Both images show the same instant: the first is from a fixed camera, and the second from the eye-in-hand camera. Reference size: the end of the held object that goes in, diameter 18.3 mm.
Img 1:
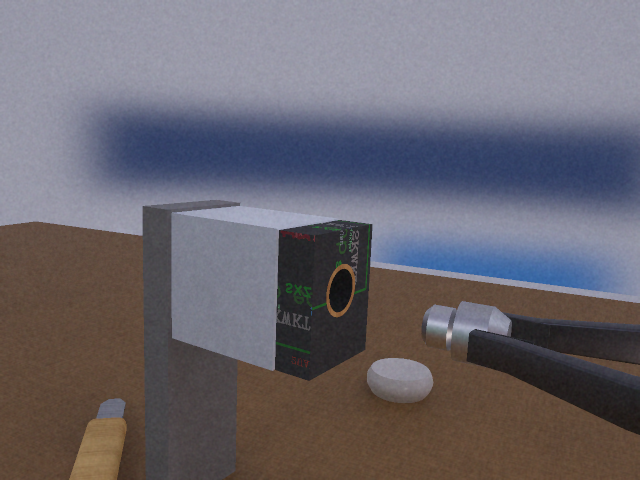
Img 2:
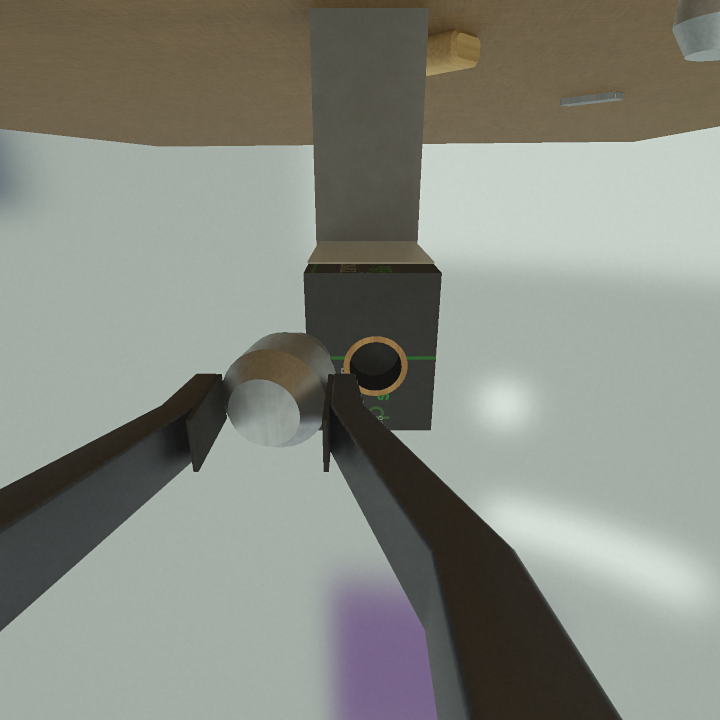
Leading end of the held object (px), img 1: (425,324)
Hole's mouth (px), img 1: (341,290)
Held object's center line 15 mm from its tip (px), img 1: (460,331)
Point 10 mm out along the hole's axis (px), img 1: (361,294)
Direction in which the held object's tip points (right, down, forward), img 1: [-0.90, -0.13, 0.42]
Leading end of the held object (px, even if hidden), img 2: (302,360)
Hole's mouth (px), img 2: (375,366)
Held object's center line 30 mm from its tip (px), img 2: (269,405)
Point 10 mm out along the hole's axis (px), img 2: (376,377)
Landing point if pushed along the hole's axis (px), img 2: (311,329)
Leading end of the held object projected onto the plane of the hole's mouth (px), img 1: (365,310)

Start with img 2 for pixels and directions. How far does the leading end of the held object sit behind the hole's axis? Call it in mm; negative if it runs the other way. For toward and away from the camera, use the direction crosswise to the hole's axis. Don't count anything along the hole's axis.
-12.4

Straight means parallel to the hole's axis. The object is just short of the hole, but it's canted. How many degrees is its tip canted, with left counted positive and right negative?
-8°

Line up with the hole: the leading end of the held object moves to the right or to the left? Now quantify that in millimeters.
Right, 23.3 mm

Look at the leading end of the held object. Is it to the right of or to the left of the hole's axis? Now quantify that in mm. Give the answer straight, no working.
Left, 23.3 mm
